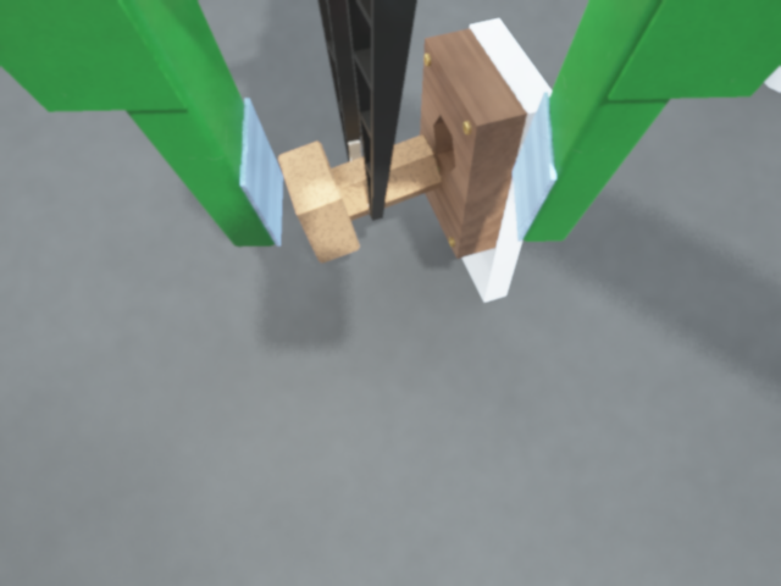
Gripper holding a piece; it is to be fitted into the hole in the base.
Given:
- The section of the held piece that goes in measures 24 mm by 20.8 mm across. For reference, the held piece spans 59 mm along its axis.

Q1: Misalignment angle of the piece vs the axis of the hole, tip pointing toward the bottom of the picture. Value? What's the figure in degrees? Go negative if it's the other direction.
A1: -6

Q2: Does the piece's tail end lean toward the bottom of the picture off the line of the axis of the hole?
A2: yes

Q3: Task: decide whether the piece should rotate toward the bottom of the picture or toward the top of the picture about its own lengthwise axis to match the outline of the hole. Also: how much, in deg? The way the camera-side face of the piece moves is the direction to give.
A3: down, 2°

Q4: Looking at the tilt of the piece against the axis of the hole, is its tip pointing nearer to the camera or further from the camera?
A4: nearer

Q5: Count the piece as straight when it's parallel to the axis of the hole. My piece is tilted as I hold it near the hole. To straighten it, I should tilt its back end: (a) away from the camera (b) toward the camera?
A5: b

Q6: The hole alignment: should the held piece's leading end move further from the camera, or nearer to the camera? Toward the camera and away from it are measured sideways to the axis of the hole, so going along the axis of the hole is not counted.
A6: nearer

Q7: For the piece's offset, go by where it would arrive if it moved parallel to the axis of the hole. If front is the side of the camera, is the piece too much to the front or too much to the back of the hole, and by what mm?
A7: Too much to the back, 14.9 mm.

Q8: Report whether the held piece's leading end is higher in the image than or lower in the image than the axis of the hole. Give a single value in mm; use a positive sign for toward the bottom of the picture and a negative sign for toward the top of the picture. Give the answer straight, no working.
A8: 4.9

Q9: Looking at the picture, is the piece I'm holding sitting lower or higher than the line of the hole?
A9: lower

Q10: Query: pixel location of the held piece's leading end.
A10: (432,161)

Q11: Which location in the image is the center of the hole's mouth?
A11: (444,145)

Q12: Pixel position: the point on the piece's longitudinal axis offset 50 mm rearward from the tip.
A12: (319,203)

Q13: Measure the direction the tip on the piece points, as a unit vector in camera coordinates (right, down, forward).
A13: [0.93, -0.36, 0.03]

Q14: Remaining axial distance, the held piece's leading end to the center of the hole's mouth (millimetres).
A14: 1.7 mm

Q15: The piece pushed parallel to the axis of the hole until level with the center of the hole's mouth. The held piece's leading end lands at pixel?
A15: (436,160)
